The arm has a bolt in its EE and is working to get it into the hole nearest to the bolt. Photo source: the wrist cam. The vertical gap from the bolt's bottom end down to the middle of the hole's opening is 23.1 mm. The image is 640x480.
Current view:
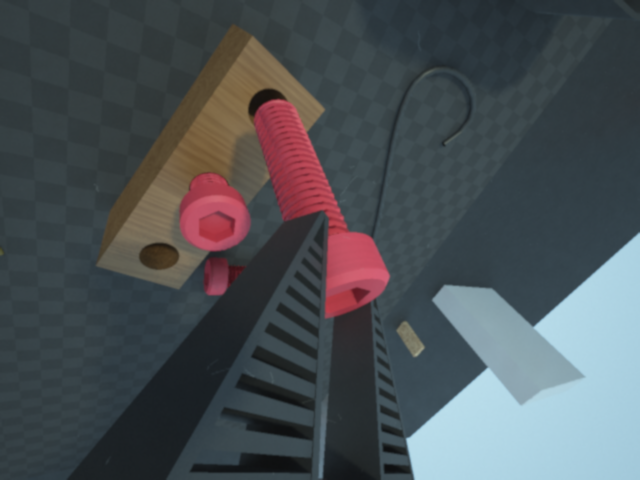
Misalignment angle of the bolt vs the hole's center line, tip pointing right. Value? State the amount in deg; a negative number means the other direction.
2
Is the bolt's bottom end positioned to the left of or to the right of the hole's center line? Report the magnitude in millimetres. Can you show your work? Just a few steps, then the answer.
Tip at [276, 119], hole at [269, 111]
Gap along the axis ≈ 23.1 mm
Pushed straight in, it lands at [264, 104]
Its miss has a component of 4.5 px left
Scale that way ≈ 2.02 px/mm
Offset = 4.5 / 2.02 = 2.2 mm
Final answer: left, 2.2 mm
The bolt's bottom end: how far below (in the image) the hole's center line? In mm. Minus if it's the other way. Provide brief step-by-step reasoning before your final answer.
Tip at [276, 119], hole at [269, 111]
Gap along the axis ≈ 23.1 mm
Pushed straight in, it lands at [264, 104]
Its miss has a component of 7.5 px toward the top of the picture
Scale that way ≈ 2.15 px/mm
Offset = 7.5 / 2.15 = 3.5 mm
Final answer: -3.5
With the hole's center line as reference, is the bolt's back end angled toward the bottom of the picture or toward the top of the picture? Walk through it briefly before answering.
Tip at [276, 119]
50 mm back along its center line: [308, 209]
If it were straight, that would be at [316, 170]
The difference has a component of 41.0 px toward the bottom of the picture
At about 2.63 px/mm, that's 41.0 / 2.63 = 15.6 mm
Its back end leans asin(15.6 / 50) = 18° that way, so its tip points toward the top of the picture
Final answer: down
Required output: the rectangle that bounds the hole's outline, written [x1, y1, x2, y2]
[248, 88, 289, 132]
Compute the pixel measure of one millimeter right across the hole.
2.0
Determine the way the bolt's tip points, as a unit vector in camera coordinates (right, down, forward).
[-0.30, -0.82, 0.49]
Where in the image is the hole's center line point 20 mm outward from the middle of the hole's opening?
[280, 124]
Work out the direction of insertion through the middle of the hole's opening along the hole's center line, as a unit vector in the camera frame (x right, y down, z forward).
[-0.36, -0.60, 0.71]
